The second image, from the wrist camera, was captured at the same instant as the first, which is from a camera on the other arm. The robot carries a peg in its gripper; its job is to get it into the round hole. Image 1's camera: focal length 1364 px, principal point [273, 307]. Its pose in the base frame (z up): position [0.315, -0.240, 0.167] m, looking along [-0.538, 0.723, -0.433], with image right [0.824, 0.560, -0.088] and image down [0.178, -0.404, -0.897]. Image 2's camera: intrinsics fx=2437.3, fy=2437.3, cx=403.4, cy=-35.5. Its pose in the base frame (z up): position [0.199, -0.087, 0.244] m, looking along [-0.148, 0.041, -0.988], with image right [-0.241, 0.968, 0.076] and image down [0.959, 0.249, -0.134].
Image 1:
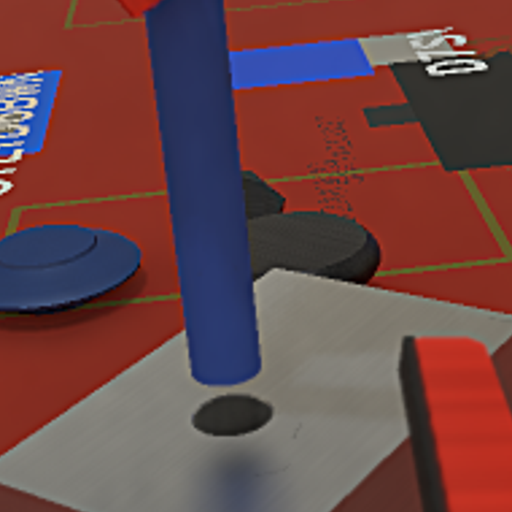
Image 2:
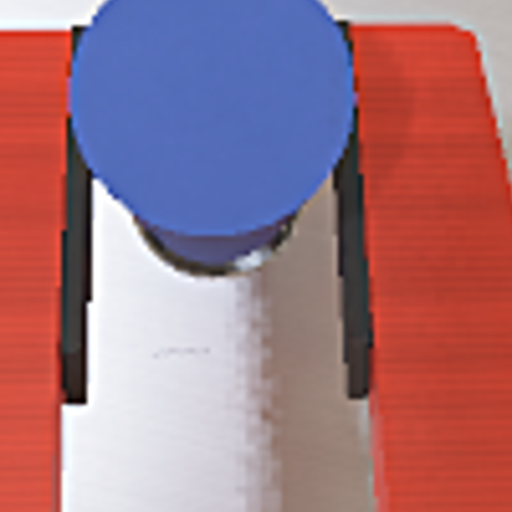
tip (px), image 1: [226, 369]
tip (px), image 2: [215, 185]
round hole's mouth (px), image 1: [232, 414]
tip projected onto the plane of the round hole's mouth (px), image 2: [215, 190]
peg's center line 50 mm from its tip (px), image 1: [190, 65]
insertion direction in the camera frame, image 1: [0.09, 0.90, 0.43]
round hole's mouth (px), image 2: [217, 190]
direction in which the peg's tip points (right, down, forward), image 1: [0.09, 0.90, 0.43]
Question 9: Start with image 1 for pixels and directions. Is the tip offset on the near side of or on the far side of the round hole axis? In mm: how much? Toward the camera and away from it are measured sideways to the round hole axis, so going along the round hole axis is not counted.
0 mm
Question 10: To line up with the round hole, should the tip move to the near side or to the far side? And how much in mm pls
0 mm
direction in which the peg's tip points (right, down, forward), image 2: [-0.08, 0.13, 0.99]
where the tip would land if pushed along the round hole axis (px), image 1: [231, 415]
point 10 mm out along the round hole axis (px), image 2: [217, 185]
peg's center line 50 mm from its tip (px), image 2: [214, 144]
